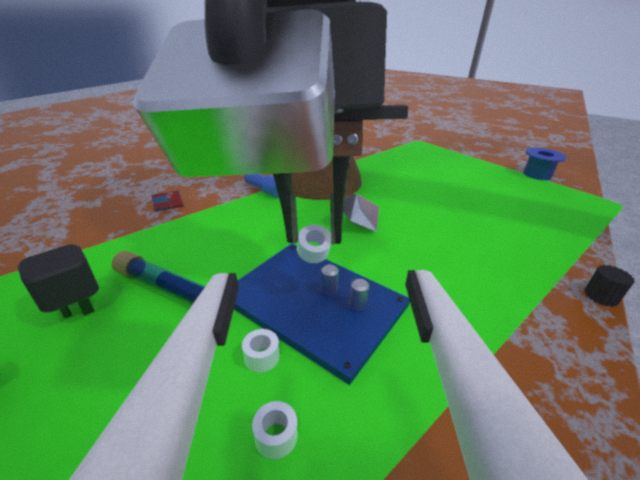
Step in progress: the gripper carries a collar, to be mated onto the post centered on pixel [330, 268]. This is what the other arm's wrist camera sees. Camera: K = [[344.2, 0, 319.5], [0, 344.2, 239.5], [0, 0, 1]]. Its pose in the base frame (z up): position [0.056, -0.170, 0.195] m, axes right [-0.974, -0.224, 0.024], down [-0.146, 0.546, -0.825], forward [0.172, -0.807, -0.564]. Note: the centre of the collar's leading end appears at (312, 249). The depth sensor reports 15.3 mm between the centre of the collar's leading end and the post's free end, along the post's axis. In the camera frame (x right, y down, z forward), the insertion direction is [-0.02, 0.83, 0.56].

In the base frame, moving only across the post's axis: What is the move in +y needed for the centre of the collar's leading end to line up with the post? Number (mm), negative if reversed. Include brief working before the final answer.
Move right ≈ 11.5 mm, along [-0.98, -0.20, 0.00]
Move away from the camera ≈ 0.9 mm, along [0.20, -0.98, 0.00]
y: 11.5 × -0.2 + 0.9 × -0.98 = -3.2 mm
So: -3.2

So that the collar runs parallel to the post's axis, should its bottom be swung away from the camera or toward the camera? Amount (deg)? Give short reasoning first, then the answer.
Bottom at (312, 249)
10 mm back along its center line: (314, 240)
If it were straight, that would be at (313, 236)
The difference has a component of 3.3 px toward the camera
At about 0.92 px/mm, that's 3.3 / 0.92 = 3.6 mm
Its tail end leans asin(3.6 / 10) = 21° that way, so its bottom points away from the camera
So: Toward, 21 degrees

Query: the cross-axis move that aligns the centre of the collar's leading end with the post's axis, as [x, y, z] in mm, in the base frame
[-11.0, -3.2, 0.0]

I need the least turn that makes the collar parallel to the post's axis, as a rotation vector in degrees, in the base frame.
[19, 11, 0]

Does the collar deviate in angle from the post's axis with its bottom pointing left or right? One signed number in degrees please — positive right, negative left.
-7

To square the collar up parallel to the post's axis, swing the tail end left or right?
Left

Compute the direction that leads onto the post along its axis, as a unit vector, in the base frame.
[0.00, 0.00, -1.00]

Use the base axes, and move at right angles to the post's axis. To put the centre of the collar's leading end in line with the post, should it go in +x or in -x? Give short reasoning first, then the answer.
Move right ≈ 11.5 mm, along [-0.98, -0.20, 0.00]
Move away from the camera ≈ 0.9 mm, along [0.20, -0.98, 0.00]
x: 11.5 × -0.98 + 0.9 × 0.2 = -11.1 mm
So: -x
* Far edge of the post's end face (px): (330, 264)
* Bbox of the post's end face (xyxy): [324, 264, 336, 272]
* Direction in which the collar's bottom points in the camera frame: [-0.13, 0.56, 0.82]
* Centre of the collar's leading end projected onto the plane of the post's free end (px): (312, 268)
